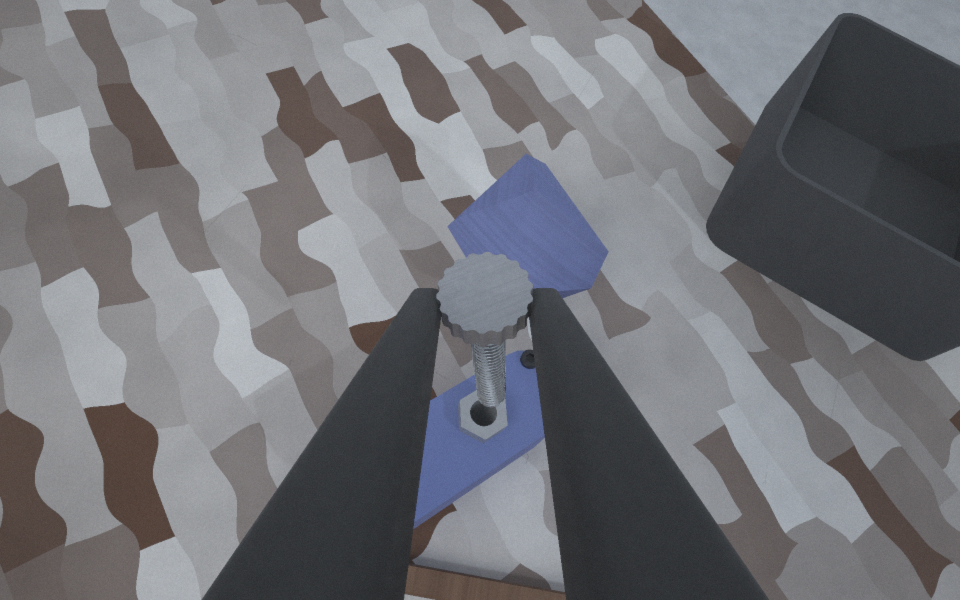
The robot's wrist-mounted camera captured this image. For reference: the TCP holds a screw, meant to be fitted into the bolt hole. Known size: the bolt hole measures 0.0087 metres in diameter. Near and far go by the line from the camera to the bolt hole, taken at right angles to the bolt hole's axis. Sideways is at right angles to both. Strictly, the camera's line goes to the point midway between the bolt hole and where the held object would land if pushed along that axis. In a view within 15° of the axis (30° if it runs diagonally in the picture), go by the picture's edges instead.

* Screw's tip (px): [491, 394]
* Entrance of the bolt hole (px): [483, 412]
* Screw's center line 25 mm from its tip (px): [488, 352]
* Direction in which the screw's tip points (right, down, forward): [0.04, 0.53, 0.85]
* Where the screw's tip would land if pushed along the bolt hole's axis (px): [475, 421]

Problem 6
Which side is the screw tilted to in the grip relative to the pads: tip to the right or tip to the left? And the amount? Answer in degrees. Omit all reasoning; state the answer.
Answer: 2 degrees right

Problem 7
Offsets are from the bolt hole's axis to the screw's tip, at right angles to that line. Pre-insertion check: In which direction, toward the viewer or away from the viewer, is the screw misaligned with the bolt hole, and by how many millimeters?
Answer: Toward the viewer, 4 mm

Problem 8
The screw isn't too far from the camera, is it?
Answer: No, it isn't.

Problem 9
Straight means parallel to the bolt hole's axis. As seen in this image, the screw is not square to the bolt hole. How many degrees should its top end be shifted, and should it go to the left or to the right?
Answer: 13 degrees, to the right

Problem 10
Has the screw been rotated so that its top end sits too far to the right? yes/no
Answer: no
